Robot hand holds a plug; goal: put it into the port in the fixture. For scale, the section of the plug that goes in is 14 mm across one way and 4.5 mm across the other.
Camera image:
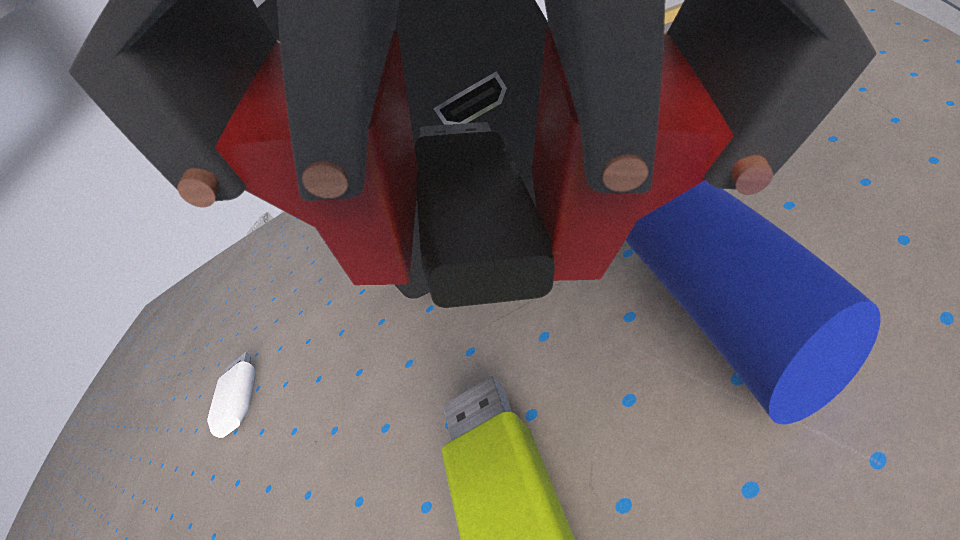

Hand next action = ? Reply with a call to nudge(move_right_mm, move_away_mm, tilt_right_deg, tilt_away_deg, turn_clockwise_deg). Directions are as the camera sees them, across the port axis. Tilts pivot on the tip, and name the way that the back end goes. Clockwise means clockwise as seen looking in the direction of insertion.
nudge(3.7, -4.4, -7, -1, -30)
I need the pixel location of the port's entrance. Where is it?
[472, 102]
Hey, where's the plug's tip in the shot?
[454, 133]
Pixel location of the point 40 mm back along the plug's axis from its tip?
[481, 238]
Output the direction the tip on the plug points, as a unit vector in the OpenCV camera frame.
[-0.14, -0.61, 0.78]
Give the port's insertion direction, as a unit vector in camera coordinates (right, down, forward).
[-0.02, -0.59, 0.81]
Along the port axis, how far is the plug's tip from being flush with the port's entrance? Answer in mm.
9.4 mm
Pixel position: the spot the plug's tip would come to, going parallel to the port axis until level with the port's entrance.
[455, 120]
